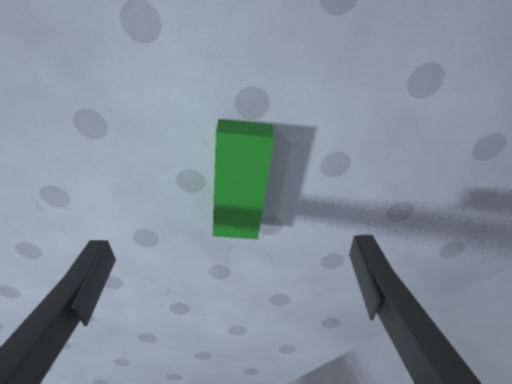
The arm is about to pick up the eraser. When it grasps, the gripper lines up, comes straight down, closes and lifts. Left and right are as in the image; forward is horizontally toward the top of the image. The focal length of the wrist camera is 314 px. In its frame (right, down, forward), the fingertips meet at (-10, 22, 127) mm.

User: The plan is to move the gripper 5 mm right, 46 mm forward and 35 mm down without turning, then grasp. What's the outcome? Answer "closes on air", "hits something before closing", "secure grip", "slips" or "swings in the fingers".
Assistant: closes on air

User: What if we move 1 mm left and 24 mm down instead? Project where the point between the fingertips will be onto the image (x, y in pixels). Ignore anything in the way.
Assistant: (232, 208)

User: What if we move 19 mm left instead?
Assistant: (184, 247)
